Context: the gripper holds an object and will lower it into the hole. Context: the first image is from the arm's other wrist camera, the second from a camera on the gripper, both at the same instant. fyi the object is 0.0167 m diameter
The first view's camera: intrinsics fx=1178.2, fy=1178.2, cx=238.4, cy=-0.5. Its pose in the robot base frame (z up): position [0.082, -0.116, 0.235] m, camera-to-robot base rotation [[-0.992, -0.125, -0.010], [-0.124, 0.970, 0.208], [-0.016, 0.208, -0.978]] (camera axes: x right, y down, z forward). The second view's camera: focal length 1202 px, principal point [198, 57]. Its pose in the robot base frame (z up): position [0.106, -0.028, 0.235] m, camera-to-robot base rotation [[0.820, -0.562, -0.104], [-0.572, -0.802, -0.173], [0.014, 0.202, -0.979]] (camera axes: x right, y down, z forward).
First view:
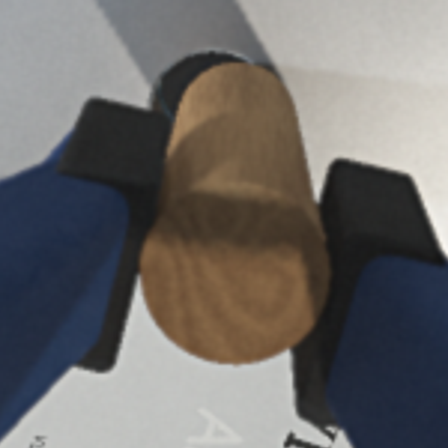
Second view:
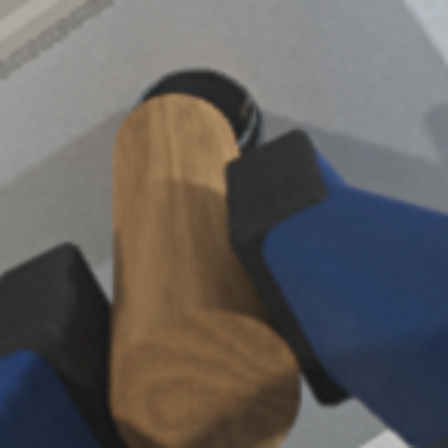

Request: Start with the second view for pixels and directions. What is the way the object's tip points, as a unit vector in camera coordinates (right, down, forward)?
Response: [-0.06, -0.28, 0.96]
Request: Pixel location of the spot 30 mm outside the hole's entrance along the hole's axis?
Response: [199, 202]
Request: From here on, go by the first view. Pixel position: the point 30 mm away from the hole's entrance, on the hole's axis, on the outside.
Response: [203, 189]
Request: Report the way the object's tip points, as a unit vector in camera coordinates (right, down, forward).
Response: [0.00, -0.12, 0.99]
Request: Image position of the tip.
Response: [237, 121]
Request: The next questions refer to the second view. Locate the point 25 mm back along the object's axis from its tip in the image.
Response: [184, 227]
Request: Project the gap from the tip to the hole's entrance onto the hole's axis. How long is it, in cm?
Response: 0.27 cm
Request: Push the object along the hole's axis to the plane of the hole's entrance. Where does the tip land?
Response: [175, 147]
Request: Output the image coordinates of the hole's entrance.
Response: [196, 133]
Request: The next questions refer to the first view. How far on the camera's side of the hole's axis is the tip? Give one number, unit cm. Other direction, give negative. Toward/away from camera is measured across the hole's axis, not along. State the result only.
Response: -0.02
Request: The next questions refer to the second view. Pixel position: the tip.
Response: [174, 152]
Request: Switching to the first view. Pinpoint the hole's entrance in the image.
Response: [213, 112]
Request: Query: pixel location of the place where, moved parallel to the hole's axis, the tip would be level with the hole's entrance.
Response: [237, 115]
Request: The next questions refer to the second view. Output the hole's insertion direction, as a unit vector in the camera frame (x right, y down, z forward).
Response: [-0.01, -0.20, 0.98]
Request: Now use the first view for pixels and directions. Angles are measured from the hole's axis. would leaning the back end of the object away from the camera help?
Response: yes
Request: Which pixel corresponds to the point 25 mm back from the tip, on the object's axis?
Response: [236, 168]
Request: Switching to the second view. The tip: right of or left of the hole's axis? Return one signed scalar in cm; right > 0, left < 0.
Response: -0.29
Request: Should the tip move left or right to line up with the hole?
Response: Right
